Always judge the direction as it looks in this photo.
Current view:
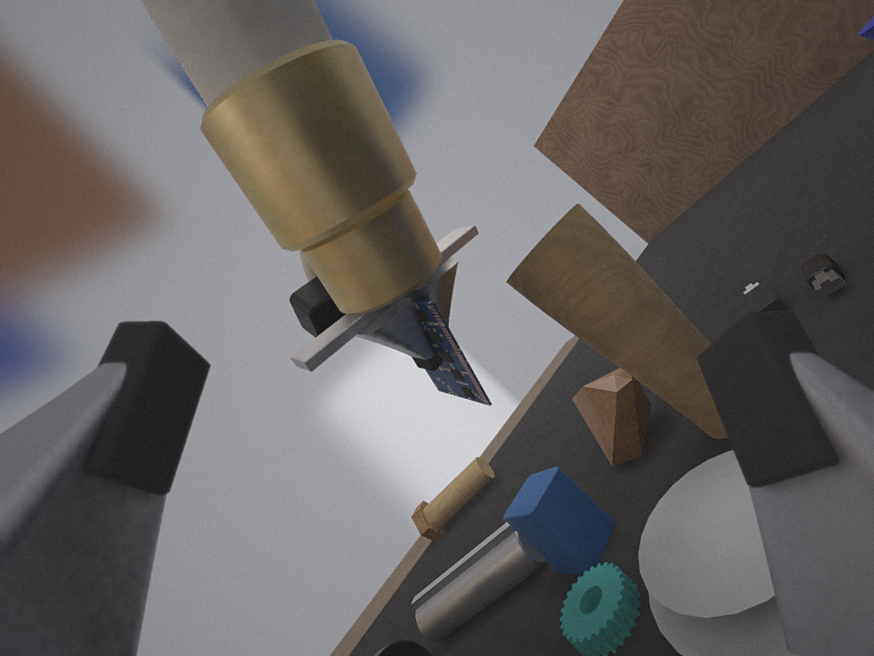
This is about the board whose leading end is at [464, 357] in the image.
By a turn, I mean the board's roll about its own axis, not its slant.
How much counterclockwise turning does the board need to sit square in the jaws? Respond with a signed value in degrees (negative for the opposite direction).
-1.3
